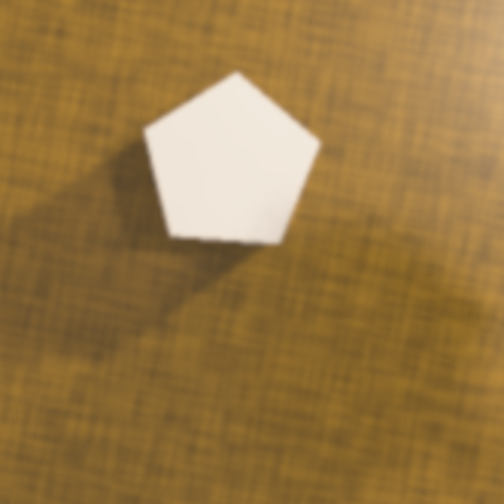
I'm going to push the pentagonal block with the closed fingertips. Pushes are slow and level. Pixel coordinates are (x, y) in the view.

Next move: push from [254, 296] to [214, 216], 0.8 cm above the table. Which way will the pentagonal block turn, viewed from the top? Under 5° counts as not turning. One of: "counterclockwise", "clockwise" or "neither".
clockwise

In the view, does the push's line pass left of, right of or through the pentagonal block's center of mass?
Left of it

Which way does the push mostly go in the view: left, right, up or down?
up
